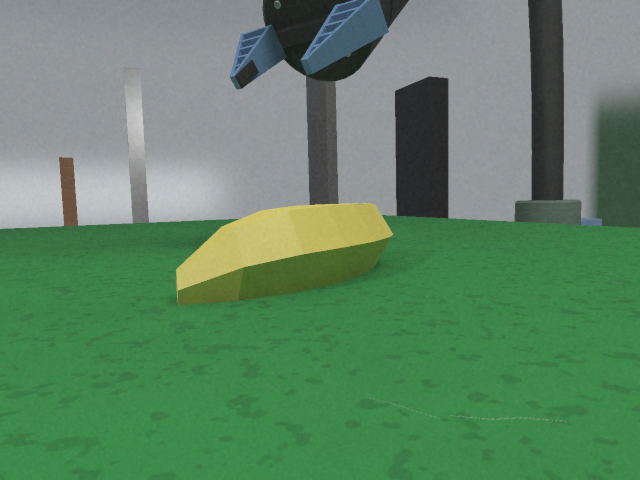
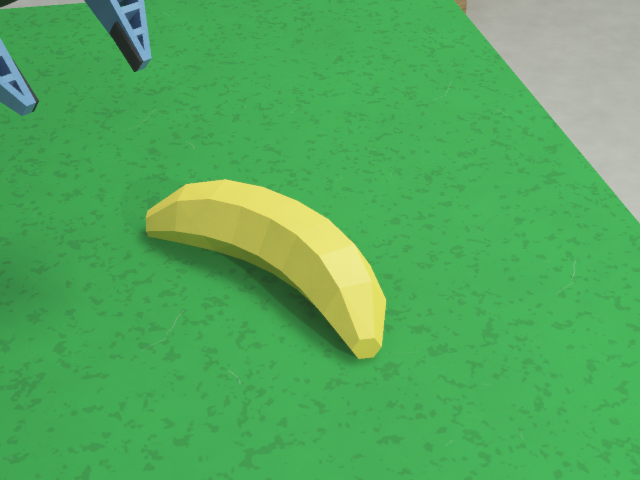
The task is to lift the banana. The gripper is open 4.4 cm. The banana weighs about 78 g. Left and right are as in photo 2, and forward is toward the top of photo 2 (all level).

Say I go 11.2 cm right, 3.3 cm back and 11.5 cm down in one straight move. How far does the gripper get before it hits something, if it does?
About 9.7 cm
